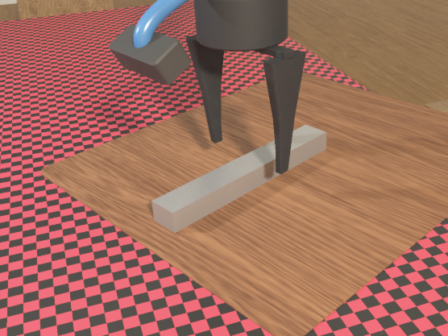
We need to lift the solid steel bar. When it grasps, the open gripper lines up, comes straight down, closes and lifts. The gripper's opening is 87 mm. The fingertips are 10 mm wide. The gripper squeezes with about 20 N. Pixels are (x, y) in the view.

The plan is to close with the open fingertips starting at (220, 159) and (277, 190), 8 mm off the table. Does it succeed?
Yes
